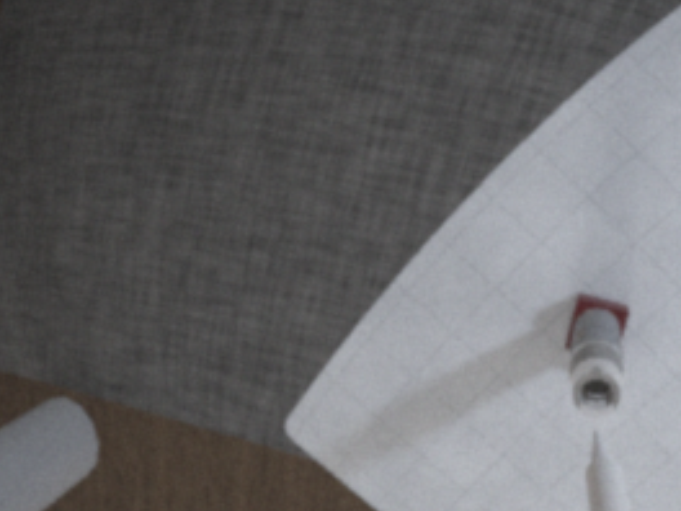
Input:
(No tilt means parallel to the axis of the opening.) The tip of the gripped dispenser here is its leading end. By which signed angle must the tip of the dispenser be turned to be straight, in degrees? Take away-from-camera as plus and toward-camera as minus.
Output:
+13°
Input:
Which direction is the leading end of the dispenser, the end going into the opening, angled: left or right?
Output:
left
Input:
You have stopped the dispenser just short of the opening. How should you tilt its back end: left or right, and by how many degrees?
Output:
Left, 6°
